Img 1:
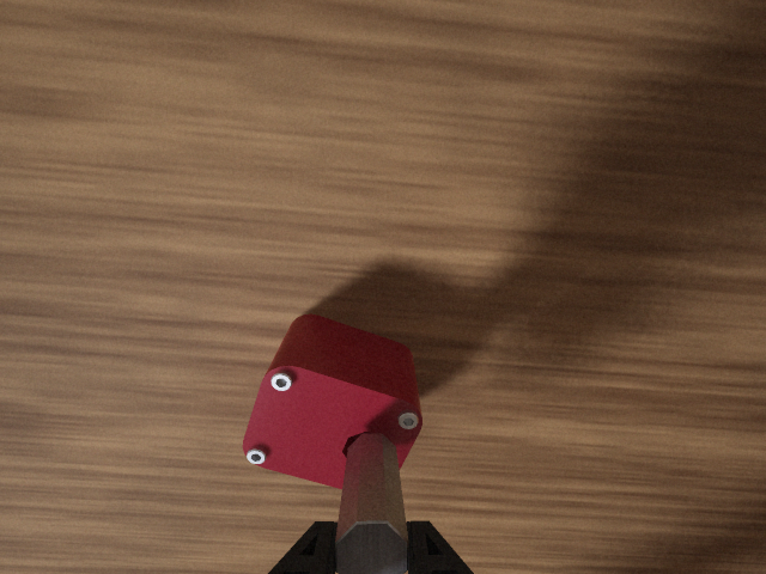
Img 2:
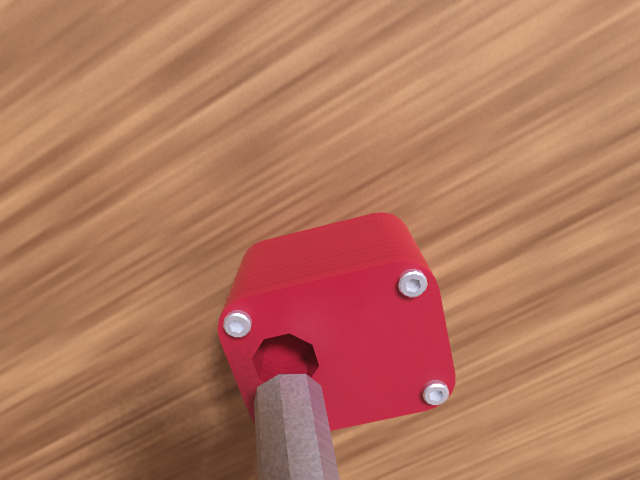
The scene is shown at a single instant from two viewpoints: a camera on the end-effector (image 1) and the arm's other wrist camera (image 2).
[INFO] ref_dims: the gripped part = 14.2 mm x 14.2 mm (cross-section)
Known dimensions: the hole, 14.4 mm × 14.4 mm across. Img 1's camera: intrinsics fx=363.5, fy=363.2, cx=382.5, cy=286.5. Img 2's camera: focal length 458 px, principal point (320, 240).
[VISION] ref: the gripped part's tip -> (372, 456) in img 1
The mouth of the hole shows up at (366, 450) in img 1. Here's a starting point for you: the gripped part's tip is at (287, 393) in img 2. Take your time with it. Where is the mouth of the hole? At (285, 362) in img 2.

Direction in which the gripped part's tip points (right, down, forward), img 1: [-0.03, -0.06, 1.00]
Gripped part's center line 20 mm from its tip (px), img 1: (372, 499)
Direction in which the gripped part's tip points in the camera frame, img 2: [-0.16, -0.58, 0.80]

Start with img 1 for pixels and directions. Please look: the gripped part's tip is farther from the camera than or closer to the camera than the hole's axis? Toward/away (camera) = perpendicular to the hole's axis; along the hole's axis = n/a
Closer

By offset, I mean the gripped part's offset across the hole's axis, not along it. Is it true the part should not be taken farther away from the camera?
No
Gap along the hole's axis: 6 mm

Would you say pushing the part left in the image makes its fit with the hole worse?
No

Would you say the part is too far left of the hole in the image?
No
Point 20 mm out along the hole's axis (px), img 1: (364, 510)
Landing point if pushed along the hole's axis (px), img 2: (289, 377)
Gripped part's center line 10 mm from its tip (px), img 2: (292, 435)

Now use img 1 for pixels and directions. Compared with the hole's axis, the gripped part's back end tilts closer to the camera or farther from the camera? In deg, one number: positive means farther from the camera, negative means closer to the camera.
-18

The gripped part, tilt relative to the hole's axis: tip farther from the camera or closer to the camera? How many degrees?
18° farther
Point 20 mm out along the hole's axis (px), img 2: (278, 426)
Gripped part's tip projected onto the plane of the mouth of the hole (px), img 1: (372, 441)

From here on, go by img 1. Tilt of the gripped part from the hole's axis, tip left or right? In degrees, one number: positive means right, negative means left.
-1

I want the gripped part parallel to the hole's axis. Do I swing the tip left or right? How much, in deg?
1° right
